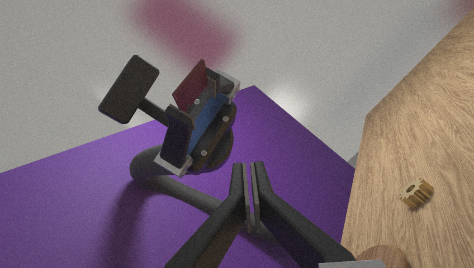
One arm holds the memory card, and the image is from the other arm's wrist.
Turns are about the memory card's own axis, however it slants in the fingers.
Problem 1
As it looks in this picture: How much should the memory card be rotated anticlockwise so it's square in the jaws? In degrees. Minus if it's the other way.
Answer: 5
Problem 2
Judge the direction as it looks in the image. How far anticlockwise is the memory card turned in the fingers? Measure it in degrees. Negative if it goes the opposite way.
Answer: -5
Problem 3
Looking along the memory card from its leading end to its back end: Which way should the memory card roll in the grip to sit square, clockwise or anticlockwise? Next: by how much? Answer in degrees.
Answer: Anticlockwise, 5 degrees
